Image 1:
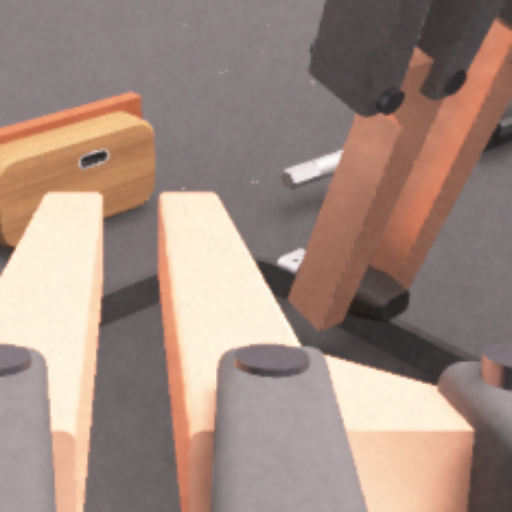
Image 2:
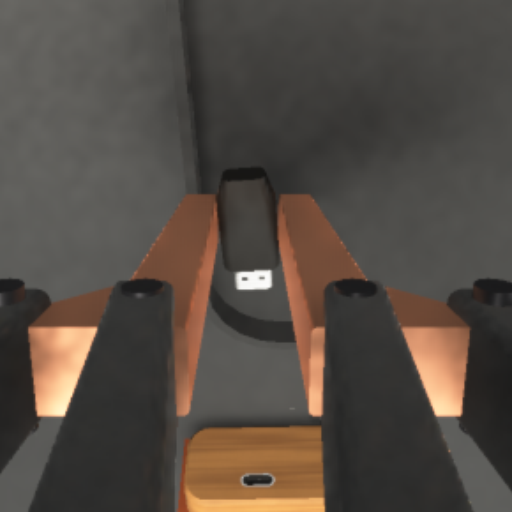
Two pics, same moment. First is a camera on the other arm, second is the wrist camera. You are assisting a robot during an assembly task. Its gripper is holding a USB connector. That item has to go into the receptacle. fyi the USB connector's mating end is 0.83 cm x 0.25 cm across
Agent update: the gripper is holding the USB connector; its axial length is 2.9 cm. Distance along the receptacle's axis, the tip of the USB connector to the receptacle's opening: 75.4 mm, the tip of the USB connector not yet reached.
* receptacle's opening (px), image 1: x=93, y=158
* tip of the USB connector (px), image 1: x=289, y=257
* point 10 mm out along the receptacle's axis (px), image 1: x=115, y=169
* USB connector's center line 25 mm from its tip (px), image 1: x=380, y=299
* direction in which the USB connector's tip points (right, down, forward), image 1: [-0.65, -0.34, 0.68]
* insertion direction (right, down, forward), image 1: [-0.61, -0.36, 0.71]
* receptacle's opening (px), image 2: x=257, y=480
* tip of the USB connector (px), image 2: x=254, y=286
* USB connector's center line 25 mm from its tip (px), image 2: x=245, y=191
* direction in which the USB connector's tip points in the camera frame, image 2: [0.08, 0.82, 0.57]
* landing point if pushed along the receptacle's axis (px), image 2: x=259, y=481
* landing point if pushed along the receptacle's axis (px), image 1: x=91, y=158
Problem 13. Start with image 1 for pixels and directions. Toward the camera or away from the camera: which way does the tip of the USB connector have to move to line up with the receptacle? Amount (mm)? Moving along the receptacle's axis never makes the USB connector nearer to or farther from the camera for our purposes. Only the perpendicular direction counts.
away, 0.8 mm
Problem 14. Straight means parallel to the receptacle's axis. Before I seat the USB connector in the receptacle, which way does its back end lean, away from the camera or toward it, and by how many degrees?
Away from the camera, by 2.4 degrees.
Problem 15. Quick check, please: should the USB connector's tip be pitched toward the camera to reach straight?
No
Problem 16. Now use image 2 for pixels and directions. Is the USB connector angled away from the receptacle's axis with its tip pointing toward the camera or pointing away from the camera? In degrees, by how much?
away, 0.1 deg
